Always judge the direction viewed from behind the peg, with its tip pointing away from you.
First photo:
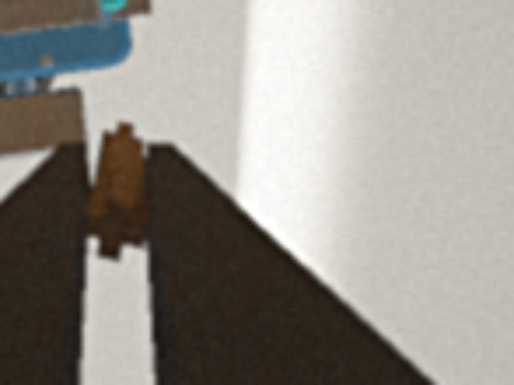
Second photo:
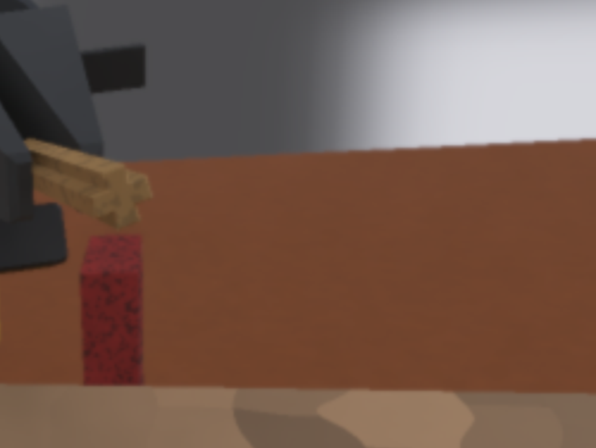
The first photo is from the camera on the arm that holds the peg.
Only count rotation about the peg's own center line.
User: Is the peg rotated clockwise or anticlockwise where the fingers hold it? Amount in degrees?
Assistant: 13 deg clockwise
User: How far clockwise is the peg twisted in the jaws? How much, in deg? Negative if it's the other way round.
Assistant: +13
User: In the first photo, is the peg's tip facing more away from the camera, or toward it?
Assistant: away
